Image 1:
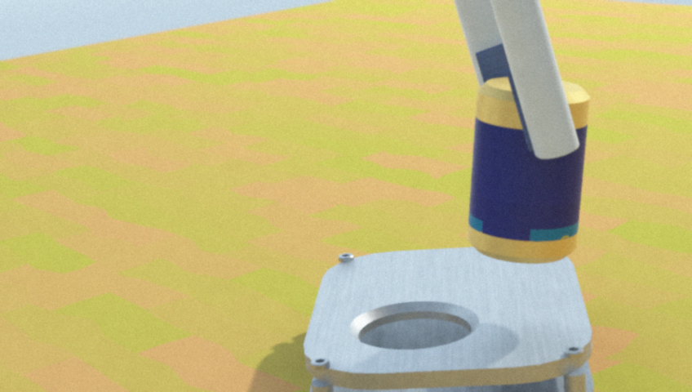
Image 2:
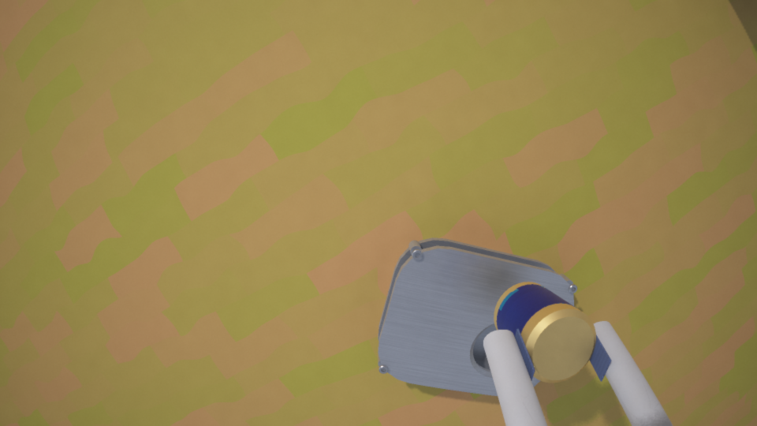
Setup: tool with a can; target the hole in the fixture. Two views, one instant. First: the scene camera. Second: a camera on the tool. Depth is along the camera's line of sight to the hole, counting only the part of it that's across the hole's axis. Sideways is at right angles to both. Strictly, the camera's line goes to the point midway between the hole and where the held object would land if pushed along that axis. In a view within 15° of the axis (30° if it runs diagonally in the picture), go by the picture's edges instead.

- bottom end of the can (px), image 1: (521, 249)
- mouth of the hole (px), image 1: (414, 324)
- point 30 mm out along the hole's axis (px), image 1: (405, 208)
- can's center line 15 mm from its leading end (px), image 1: (525, 190)
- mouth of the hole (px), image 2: (502, 350)
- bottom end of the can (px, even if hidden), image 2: (522, 311)
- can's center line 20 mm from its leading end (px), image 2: (540, 327)
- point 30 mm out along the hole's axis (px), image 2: (521, 385)
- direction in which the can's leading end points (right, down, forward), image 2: [-0.01, -0.08, 1.00]
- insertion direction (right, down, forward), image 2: [0.00, -0.20, 0.98]
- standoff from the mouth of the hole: 16.1 mm
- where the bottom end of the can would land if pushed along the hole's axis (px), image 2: (511, 296)
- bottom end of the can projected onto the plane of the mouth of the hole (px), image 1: (524, 310)

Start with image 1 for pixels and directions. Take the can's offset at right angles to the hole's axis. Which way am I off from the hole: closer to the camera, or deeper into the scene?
Deeper into the scene.

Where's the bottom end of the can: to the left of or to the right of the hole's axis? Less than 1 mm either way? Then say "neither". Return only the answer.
right

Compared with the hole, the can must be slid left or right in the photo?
Left

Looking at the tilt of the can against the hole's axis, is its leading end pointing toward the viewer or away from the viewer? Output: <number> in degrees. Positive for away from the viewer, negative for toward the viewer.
-1

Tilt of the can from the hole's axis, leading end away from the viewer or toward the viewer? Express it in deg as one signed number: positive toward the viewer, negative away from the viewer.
1

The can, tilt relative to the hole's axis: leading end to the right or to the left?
left

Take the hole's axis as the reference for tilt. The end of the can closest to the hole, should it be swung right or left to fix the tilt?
It should be swung right.

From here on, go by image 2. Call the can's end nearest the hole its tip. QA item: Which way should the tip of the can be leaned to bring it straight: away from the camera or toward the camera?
The tip should be leaned 6° toward the camera.

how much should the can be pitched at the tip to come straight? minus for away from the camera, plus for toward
+6°
